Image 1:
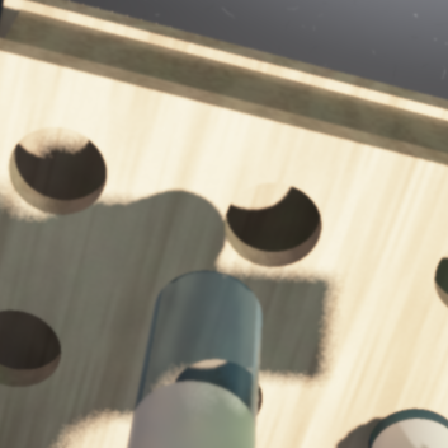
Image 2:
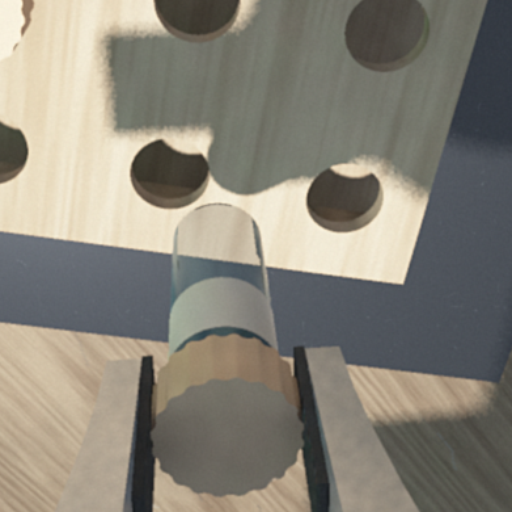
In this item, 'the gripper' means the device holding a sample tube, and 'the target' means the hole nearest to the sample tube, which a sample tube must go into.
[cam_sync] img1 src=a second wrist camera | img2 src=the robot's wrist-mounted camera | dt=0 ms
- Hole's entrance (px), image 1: (273, 225)
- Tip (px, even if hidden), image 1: (208, 312)
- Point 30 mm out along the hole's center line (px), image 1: (272, 328)
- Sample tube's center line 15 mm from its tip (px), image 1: (200, 375)
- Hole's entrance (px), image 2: (169, 174)
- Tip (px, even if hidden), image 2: (217, 239)
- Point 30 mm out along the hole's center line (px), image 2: (163, 245)
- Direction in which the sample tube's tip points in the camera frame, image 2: [-0.05, -0.42, 0.91]
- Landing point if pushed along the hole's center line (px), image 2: (216, 174)
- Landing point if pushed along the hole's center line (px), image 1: (216, 219)
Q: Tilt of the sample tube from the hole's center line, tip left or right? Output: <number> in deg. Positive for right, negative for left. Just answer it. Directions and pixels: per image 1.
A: 1
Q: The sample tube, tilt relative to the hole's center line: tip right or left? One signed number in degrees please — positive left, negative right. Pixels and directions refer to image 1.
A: -1
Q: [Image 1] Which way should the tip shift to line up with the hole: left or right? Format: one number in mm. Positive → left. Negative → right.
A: -10.3
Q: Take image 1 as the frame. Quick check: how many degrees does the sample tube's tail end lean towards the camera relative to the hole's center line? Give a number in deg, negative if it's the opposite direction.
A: 0
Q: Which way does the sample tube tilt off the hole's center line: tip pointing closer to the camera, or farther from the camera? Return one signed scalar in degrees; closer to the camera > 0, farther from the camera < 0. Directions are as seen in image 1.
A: 0
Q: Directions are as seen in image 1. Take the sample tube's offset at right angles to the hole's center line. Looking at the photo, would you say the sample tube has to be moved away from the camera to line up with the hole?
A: Yes
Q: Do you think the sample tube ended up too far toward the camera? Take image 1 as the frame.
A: Yes
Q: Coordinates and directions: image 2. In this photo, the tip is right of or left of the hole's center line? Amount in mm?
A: 10.3 mm right
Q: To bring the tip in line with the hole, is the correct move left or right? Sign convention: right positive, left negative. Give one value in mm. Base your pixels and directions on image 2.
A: -10.3
